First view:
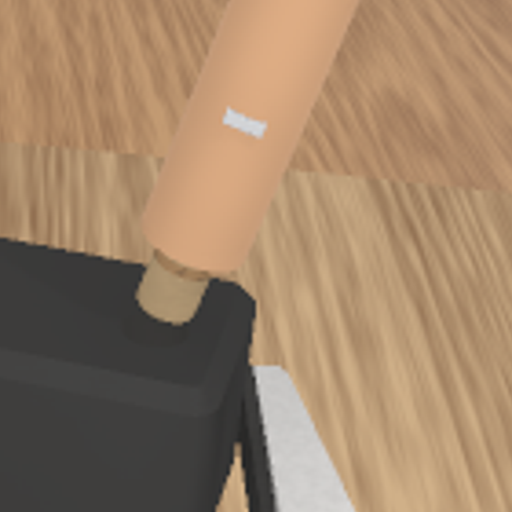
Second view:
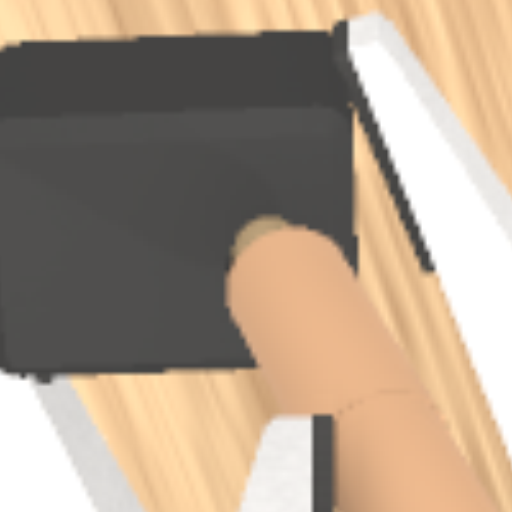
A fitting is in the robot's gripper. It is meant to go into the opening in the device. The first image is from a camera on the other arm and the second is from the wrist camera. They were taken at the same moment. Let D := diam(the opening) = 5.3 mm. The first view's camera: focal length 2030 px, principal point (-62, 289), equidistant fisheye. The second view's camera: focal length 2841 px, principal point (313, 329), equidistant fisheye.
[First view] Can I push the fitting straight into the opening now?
Not yet. Swing the fitting's rear end 14° to the left and 3° further from the camera, pivoting on its leading end. Move the fitting 1 mm to the left and 2 mm nearer to the camera. Then push it straight in.
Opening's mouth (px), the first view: (154, 329)
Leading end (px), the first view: (164, 305)
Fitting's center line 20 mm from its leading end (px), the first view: (259, 82)
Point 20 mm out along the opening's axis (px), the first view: (181, 85)
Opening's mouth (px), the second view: (264, 269)
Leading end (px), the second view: (265, 246)
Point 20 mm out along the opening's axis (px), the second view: (259, 407)
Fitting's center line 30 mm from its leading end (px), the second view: (384, 454)
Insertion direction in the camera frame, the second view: [0.00, -0.46, 0.89]
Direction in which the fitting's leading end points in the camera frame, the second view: [-0.25, -0.44, 0.86]
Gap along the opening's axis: 1 mm
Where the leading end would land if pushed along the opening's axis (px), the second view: (265, 240)
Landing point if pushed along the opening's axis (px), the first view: (163, 316)
